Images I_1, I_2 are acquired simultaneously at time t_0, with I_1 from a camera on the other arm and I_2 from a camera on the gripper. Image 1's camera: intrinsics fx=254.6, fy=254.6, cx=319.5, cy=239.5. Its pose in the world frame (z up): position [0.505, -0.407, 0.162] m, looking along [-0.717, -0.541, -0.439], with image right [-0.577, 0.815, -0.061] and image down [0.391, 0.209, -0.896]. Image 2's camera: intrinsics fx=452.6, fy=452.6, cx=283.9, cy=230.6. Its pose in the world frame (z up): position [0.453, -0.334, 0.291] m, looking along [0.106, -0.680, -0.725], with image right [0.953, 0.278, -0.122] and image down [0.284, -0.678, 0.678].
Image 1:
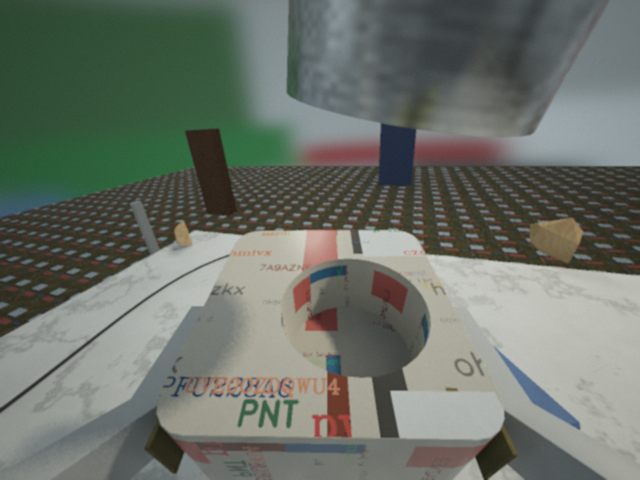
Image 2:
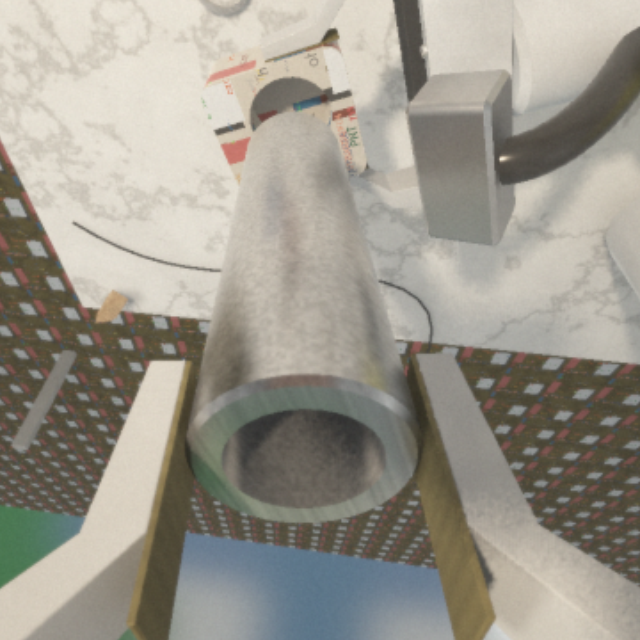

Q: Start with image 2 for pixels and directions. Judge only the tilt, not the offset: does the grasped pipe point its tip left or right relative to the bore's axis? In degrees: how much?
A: 0°
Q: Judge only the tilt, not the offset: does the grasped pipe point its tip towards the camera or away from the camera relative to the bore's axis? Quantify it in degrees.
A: Away, 7°
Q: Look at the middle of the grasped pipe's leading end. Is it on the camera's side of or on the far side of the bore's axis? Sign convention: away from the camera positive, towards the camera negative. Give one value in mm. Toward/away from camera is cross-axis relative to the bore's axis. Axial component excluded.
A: -4.5
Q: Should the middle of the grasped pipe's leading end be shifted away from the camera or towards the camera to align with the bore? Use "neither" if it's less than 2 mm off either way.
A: Away
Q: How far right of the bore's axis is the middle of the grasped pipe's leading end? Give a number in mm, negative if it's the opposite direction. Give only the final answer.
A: 0.4
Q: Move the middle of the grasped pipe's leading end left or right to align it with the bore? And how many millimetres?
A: Left, 0.4 mm
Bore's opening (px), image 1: (353, 304)
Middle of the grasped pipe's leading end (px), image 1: (401, 104)
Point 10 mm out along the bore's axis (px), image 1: (355, 272)
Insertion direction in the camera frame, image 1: [0.02, 0.82, 0.57]
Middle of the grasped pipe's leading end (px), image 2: (293, 158)
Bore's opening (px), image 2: (290, 118)
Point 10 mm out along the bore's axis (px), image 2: (291, 128)
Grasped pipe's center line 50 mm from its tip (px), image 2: (296, 234)
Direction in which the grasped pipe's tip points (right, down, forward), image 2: [0.00, -0.51, 0.86]
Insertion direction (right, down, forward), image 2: [0.00, -0.62, 0.79]
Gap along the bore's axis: 42.6 mm
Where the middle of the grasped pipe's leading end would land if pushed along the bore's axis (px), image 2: (291, 107)
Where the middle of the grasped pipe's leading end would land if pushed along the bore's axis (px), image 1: (372, 309)
